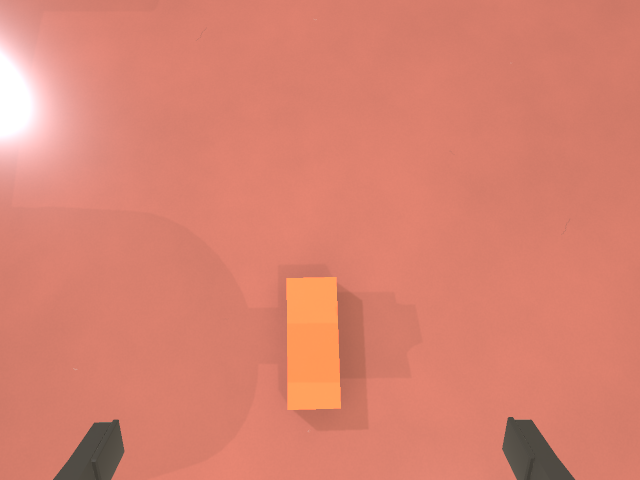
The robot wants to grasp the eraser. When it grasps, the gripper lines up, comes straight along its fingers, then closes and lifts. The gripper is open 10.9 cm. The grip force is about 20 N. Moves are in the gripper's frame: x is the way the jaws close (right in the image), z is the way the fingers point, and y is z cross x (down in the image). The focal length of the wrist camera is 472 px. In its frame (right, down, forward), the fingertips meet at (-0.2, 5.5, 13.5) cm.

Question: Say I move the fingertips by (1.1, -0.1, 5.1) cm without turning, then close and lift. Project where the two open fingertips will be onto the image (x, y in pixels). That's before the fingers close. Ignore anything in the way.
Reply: (200, 335) and (483, 334)

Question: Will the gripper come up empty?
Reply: No
